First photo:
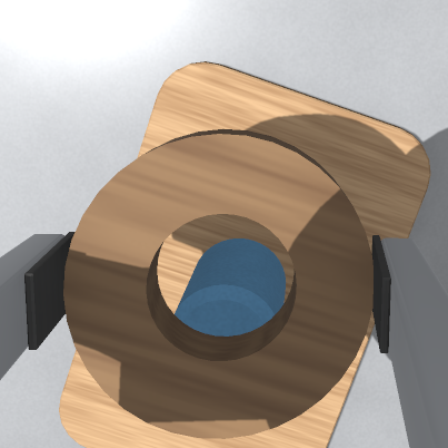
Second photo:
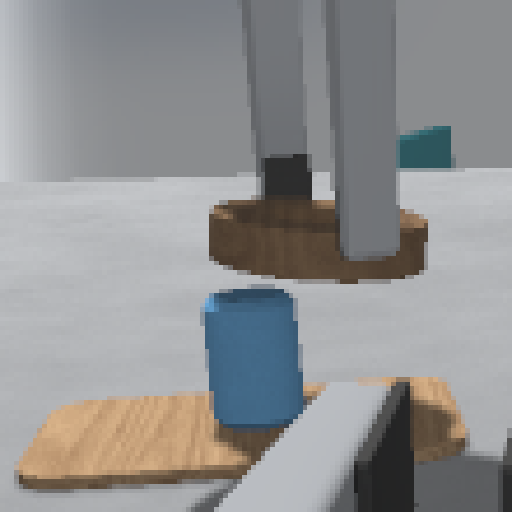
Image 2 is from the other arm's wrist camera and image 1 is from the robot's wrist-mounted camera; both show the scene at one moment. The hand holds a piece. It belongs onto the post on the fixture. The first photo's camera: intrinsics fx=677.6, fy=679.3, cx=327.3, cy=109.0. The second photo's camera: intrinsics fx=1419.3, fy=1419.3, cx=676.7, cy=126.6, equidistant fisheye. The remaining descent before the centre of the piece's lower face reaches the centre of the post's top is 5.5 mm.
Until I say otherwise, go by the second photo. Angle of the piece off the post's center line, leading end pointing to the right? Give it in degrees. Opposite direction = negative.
-7
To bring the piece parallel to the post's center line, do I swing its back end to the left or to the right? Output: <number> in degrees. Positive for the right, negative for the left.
-7
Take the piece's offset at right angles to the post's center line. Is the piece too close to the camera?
No.
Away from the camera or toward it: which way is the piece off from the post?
away
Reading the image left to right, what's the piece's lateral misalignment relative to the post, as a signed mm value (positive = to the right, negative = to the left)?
+16.1 mm
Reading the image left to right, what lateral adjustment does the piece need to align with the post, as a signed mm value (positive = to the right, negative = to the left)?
-16.1 mm
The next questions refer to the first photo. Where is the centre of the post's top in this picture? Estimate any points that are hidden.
(223, 342)
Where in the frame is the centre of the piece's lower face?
(226, 269)
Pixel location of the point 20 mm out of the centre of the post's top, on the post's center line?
(205, 407)
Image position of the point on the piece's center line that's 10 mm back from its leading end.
(222, 287)
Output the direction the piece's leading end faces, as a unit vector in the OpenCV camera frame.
[-0.08, -0.05, 1.00]
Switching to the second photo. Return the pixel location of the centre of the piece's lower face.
(317, 260)
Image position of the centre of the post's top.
(247, 294)
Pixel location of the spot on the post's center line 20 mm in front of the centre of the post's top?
(239, 203)
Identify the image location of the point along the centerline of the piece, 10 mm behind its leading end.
(319, 216)
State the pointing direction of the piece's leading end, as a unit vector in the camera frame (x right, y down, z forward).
[-0.08, 0.99, 0.07]
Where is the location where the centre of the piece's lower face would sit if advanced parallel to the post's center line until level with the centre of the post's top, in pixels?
(319, 285)
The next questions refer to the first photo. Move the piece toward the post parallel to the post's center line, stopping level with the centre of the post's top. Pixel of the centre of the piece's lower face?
(230, 257)
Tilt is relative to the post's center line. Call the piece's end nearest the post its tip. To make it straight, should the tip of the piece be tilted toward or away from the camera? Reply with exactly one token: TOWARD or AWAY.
TOWARD
